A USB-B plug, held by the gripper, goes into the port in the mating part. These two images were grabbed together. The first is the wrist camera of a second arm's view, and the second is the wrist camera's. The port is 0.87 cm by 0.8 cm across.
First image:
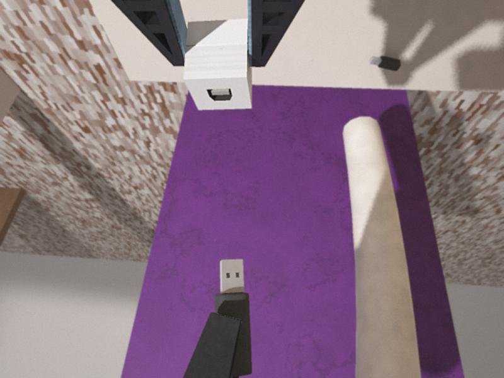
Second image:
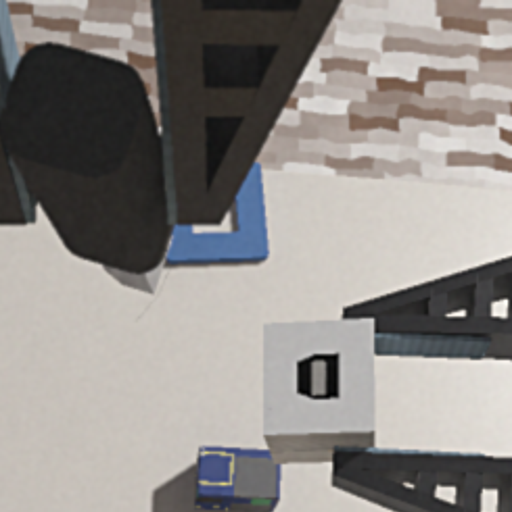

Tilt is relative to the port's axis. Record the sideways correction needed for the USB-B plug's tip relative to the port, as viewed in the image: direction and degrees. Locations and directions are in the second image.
Right, 2°
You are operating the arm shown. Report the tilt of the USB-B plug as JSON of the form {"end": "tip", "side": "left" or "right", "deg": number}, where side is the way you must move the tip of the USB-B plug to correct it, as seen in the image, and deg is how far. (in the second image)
{"end": "tip", "side": "right", "deg": 2}
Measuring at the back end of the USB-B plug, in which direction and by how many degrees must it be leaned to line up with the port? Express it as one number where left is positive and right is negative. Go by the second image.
+2°
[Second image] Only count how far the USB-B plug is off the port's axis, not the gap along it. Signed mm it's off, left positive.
20.6 mm
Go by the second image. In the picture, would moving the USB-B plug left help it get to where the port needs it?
No
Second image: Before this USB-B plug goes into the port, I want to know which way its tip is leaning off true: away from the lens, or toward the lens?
Away from the lens
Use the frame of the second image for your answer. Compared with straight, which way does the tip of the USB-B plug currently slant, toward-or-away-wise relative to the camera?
Away from the camera
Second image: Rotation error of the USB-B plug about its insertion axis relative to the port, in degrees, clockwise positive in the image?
+18
